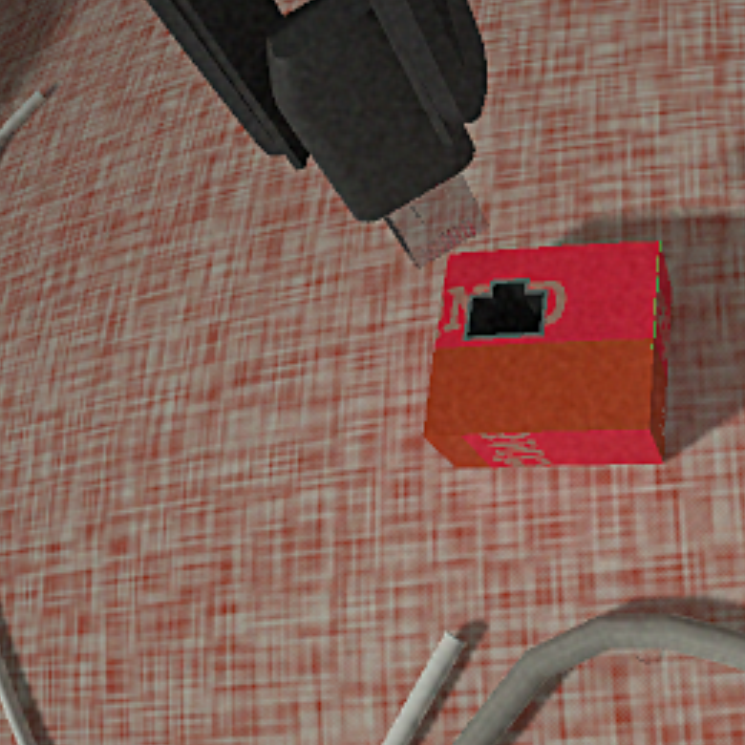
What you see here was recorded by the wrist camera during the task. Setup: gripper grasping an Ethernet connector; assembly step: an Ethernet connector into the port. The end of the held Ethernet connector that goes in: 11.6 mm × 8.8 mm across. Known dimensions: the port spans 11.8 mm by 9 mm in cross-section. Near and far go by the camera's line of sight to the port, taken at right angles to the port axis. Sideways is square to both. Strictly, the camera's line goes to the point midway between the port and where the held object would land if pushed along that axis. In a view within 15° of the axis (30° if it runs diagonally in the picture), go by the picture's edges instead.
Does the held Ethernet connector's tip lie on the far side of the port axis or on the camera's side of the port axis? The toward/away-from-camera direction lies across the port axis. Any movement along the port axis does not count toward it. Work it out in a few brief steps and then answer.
Tip at [446, 233], port at [505, 314]
Gap along the axis ≈ 18.1 mm
Pushed straight in, it lands at [482, 292]
Its miss has a component of 30.7 px away from the camera
Scale that way ≈ 5.26 px/mm
Offset = 30.7 / 5.26 = 5.8 mm
=> Far side

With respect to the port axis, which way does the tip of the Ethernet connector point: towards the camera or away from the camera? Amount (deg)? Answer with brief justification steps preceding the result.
If it were straight, the Ethernet connector would be seen about 38° from end-on
It's seen about 43° from end-on
Its back end leans 43 - 38 = 5° away from the camera, so its tip points towards the camera
=> Towards, 5°

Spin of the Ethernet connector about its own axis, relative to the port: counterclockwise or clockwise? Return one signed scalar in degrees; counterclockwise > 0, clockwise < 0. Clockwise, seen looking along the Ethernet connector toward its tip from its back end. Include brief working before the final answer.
Across its tip, its midline runs from [411, 254] to [482, 213]
Matched to the port, that would run from [410, 238] to [484, 229]
So it's rolled about 31° counterclockwise
=> 31

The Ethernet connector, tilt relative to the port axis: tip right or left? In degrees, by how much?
0°
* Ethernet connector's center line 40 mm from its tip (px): [331, 35]
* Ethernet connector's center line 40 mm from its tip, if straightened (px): [339, 50]
